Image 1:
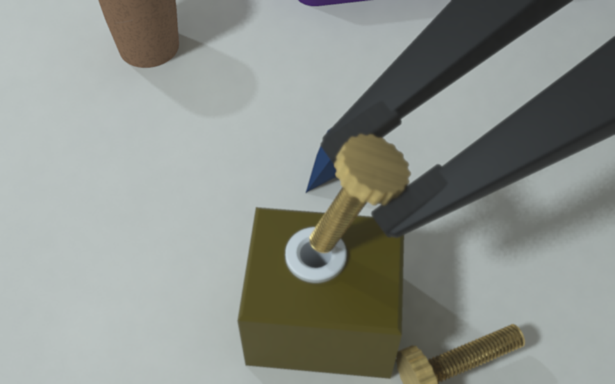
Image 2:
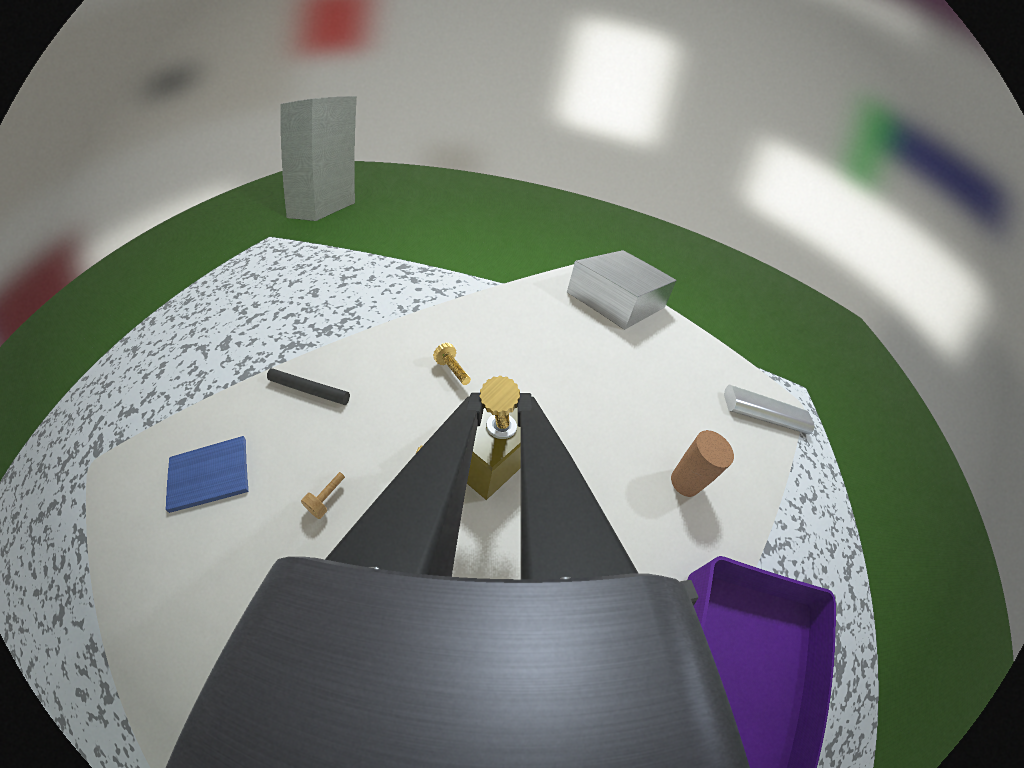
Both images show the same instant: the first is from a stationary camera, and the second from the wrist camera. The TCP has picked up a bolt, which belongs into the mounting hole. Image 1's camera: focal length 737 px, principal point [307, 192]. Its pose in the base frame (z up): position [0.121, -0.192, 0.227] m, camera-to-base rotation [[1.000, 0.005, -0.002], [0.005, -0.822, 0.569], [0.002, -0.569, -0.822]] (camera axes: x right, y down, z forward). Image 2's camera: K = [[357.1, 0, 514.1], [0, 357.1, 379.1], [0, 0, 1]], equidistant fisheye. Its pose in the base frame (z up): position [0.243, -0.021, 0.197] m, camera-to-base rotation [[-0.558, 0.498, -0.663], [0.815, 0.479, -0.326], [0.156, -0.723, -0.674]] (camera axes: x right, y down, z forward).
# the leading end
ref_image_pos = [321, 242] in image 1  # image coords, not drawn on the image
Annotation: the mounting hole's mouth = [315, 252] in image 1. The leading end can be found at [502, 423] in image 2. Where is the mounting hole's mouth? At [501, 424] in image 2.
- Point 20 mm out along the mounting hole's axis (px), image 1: [316, 215]
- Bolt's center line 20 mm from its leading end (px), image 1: [348, 204]
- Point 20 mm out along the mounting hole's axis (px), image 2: [506, 401]
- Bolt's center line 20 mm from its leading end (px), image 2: [501, 409]
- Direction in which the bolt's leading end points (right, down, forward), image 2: [0.01, 0.47, 0.88]
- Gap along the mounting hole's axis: 3.7 mm
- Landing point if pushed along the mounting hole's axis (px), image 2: [501, 427]
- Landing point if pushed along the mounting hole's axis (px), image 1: [321, 248]
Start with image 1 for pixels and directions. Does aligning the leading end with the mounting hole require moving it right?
No
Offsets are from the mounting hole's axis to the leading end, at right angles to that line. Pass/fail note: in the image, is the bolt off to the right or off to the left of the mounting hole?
Off to the right
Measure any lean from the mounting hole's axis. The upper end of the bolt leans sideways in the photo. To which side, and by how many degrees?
Right, 20.5°
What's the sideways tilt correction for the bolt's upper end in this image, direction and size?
Left, 20.5°
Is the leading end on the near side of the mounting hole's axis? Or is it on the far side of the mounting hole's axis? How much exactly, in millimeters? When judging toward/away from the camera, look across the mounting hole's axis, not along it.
1.3 mm to the far side
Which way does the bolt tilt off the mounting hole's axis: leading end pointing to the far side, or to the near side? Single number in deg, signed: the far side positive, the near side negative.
-3.9
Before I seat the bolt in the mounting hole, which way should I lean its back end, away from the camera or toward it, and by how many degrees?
Toward the camera, by 3.9 degrees.
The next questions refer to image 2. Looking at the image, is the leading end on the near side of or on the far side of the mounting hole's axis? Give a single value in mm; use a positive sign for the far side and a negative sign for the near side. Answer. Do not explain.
-1.9
